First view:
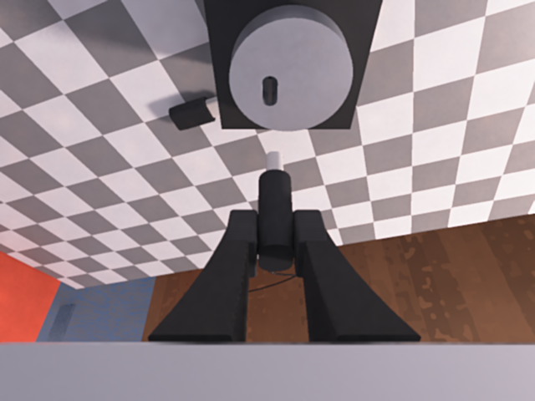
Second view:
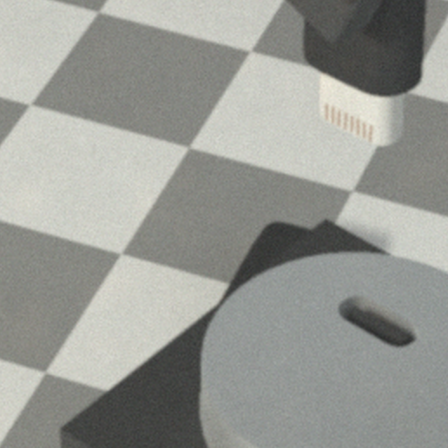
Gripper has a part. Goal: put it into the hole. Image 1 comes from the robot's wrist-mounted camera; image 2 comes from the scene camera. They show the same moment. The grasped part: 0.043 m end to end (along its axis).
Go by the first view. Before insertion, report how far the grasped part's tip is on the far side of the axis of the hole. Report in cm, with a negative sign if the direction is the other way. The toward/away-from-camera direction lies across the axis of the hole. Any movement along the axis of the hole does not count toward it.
+0.61
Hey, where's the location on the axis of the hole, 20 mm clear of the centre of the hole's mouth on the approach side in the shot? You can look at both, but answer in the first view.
[270, 117]
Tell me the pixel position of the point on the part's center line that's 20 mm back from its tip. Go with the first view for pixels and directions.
[274, 202]
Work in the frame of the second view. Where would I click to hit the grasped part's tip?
[360, 123]
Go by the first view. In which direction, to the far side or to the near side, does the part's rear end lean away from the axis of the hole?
far side
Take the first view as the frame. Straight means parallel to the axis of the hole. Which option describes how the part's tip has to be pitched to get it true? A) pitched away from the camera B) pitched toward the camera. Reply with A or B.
A
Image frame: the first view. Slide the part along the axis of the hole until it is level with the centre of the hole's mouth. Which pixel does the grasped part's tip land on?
[273, 102]
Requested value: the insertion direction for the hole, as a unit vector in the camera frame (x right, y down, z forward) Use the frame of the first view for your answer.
[0.00, -0.78, 0.62]
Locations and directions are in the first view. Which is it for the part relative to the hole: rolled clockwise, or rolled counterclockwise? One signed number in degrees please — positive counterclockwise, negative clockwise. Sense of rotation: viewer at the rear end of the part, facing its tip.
0
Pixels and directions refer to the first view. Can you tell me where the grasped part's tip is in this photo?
[274, 163]
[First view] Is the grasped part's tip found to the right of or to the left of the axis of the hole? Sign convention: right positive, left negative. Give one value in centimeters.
+0.15
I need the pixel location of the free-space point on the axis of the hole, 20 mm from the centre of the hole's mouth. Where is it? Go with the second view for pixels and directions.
[385, 238]
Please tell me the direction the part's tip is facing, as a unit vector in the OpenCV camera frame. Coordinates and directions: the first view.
[0.00, -0.81, 0.59]
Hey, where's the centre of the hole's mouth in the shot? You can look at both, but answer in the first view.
[269, 91]
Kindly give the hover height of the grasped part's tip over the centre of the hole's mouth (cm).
4.36
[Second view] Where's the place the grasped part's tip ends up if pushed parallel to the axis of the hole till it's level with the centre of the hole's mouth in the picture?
[346, 310]
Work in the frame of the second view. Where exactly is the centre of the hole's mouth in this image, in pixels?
[378, 321]
